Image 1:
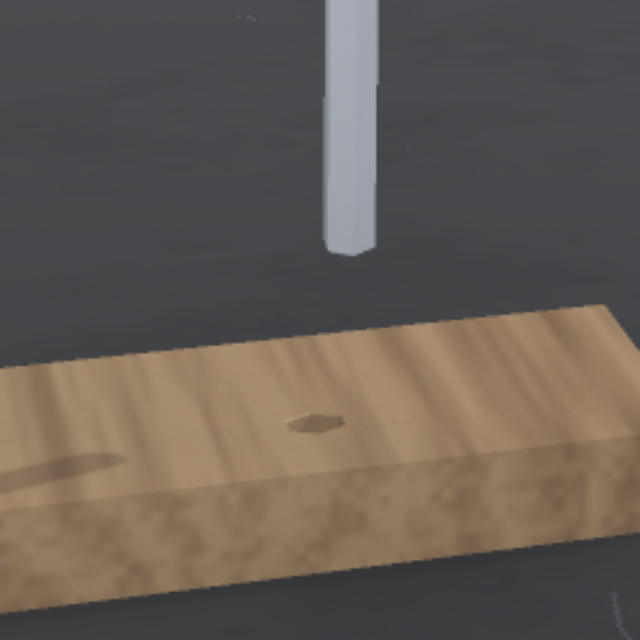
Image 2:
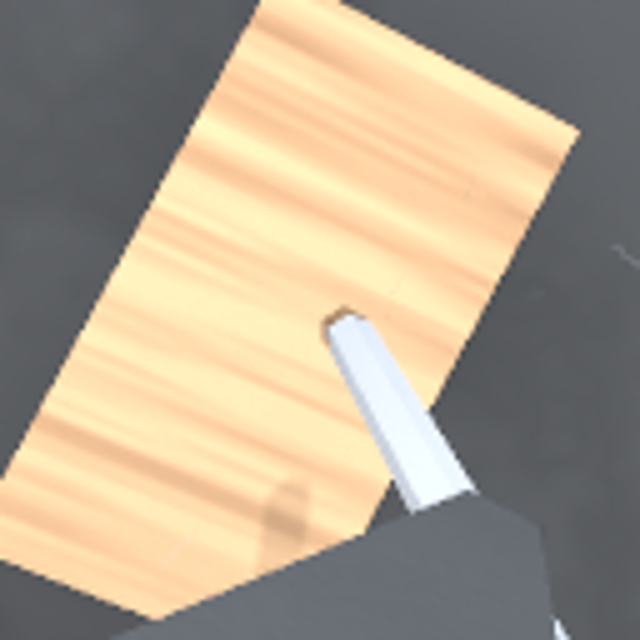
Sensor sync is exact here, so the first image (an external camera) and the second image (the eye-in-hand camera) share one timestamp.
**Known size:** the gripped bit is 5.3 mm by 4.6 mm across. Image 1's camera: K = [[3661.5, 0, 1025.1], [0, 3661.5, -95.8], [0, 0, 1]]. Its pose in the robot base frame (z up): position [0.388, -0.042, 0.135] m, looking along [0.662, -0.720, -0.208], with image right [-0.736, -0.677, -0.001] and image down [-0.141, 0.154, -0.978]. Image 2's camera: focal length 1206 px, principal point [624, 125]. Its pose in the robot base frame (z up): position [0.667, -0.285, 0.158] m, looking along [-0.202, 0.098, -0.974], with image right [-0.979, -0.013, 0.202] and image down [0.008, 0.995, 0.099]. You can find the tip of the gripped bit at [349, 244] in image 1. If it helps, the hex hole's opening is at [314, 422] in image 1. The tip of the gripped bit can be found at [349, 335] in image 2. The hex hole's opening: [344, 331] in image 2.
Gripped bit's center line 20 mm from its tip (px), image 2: [392, 411]
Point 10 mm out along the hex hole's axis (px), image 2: [342, 355]
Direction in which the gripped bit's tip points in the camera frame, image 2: [-0.40, -0.20, 0.89]
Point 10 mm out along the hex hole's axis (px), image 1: [310, 325]
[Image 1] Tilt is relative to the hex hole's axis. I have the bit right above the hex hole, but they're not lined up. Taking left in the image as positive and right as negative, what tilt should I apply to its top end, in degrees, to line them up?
2°
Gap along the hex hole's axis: 17.5 mm
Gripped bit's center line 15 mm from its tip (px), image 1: [350, 109]
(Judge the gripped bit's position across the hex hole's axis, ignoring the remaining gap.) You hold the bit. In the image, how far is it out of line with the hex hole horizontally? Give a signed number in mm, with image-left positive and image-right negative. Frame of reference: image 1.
-4.0 mm
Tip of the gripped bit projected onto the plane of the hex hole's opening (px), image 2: [352, 297]
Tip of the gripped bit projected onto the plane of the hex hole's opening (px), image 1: [356, 414]
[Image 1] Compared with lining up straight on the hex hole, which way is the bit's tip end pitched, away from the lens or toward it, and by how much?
Away from the lens, 13°
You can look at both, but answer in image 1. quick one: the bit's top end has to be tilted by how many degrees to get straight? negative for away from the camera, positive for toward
-13°
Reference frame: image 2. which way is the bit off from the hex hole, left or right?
right
